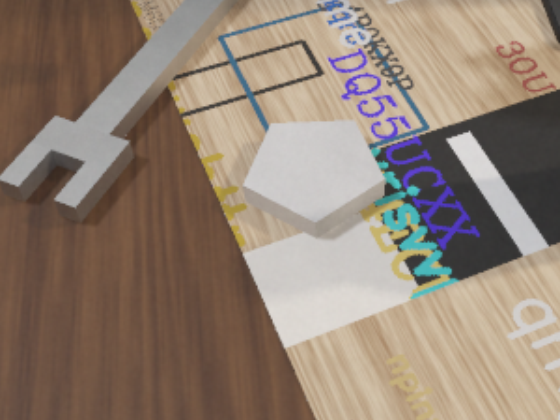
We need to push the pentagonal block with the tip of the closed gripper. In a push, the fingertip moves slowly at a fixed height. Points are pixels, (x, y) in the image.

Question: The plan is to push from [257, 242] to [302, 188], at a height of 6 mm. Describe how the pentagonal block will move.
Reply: It slides along with almost no turn.
